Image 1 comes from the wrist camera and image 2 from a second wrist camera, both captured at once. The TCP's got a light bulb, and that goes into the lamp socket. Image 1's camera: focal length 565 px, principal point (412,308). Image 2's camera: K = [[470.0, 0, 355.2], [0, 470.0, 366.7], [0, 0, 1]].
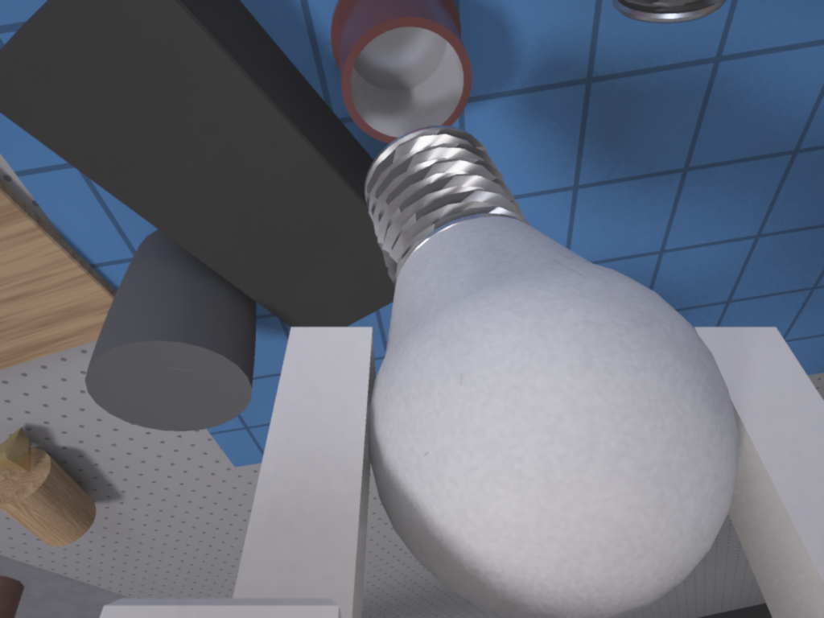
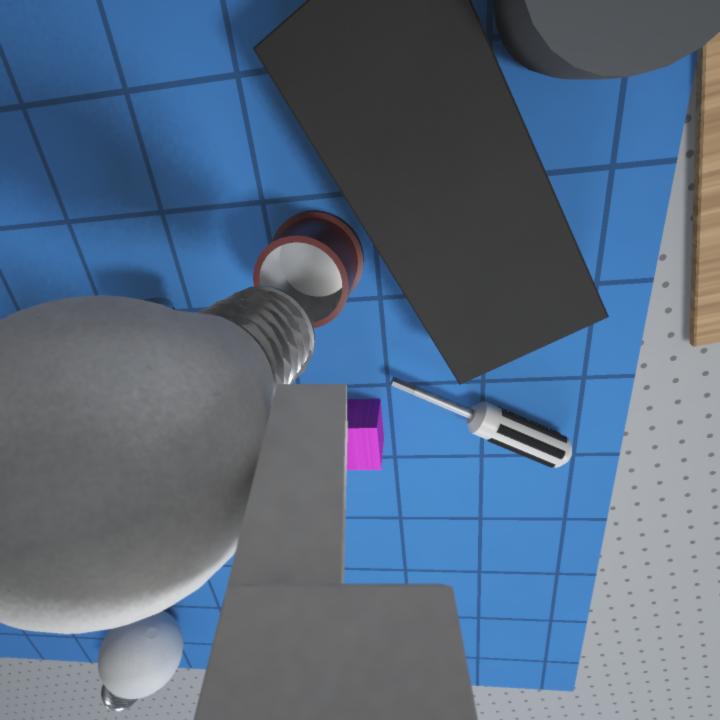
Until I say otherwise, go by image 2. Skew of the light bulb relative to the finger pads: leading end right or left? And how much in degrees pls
right, 16°

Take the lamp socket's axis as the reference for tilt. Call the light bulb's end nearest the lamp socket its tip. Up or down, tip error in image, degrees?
Down 5°

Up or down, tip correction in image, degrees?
Up 5°

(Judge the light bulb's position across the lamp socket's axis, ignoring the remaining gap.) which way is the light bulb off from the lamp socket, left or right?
right

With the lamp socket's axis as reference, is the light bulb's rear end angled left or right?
left

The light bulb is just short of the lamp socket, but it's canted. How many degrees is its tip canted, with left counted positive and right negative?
-9°

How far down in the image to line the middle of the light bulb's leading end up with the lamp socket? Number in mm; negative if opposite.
+0.4

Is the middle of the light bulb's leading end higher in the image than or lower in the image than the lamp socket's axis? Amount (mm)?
higher, 0.4 mm

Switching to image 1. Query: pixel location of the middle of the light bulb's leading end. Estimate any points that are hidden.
(425,179)

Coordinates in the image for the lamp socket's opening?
(407,86)

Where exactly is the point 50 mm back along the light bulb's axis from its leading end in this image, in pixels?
(524,395)

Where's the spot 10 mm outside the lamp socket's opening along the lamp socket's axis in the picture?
(412,106)

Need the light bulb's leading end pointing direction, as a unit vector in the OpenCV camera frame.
[-0.27, -0.76, 0.59]

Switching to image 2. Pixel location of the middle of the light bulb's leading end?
(270,333)

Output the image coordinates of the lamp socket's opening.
(300,284)

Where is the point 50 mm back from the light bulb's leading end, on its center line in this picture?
(137,434)

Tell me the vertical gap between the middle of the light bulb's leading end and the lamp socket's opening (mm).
38.6 mm

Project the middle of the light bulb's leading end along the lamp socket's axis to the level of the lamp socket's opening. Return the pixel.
(302,283)

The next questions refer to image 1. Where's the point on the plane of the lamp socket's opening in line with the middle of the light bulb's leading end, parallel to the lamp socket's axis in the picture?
(404,88)
